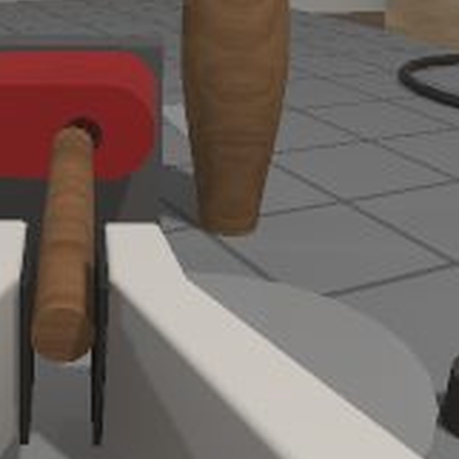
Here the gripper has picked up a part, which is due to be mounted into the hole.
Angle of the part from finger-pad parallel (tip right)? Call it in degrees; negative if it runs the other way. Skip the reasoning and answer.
1
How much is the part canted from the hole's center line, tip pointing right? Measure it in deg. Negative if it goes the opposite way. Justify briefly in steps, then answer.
Tip at [72, 146]
50 mm back along its center line: [66, 252]
If it were straight, that would be at [37, 241]
The difference has a component of 31.7 px right
At about 6.57 px/mm, that's 31.7 / 6.57 = 4.8 mm
Its back end leans asin(4.8 / 50) = 6° that way, so its tip points left
Final answer: -6
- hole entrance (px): [82, 136]
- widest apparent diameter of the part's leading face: 40 px
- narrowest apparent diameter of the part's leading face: 38 px
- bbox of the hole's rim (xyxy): [62, 117, 102, 155]
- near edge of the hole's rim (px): [89, 118]
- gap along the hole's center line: 8.2 mm
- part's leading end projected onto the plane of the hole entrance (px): [76, 135]
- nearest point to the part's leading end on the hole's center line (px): [78, 147]
